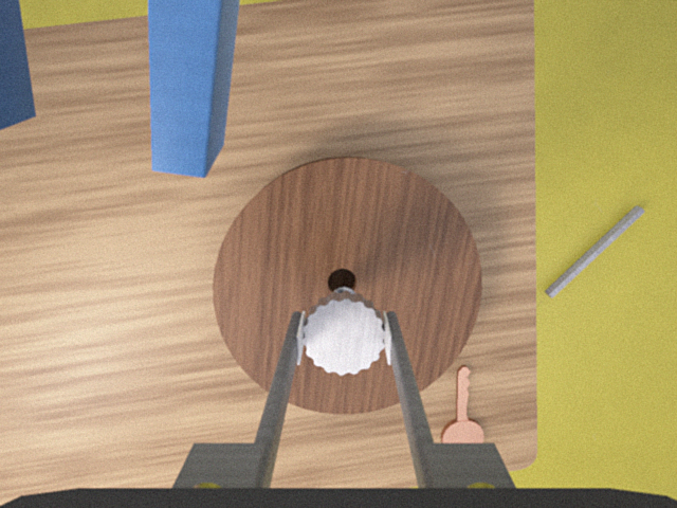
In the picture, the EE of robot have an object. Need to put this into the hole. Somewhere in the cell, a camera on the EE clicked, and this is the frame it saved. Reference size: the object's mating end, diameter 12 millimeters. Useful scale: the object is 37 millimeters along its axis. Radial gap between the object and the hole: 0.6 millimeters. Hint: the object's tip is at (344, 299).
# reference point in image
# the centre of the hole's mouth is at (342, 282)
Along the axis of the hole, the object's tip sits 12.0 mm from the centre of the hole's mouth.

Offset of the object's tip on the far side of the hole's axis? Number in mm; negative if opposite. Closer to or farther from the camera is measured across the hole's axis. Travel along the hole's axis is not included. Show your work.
Tip at (344, 299), hole at (342, 282)
Gap along the axis ≈ 12.0 mm
Pushed straight in, it lands at (342, 290)
Its miss has a component of 7.8 px to the far side
Scale that way ≈ 2.1 px/mm
Offset = 7.8 / 2.1 = 3.7 mm
Answer: +3.7
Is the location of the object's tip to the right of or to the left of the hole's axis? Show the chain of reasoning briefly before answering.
Tip at (344, 299), hole at (342, 282)
Gap along the axis ≈ 12.0 mm
Pushed straight in, it lands at (342, 290)
Its miss has a component of 1.9 px left
Scale that way ≈ 2.21 px/mm
Offset = 1.9 / 2.21 = 0.9 mm
Answer: left
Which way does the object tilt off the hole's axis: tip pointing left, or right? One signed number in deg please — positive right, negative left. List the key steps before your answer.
Tip at (344, 299)
30 mm back along its center line: (344, 329)
If it were straight, that would be at (350, 328)
The difference has a component of 6.3 px left
At about 2.78 px/mm, that's 6.3 / 2.78 = 2.3 mm
Its back end leans asin(2.3 / 30) = 4° that way, so its tip points right
Answer: +4
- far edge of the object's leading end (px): (346, 312)
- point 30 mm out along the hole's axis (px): (347, 306)
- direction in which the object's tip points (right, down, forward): [0.00, -0.26, 0.96]
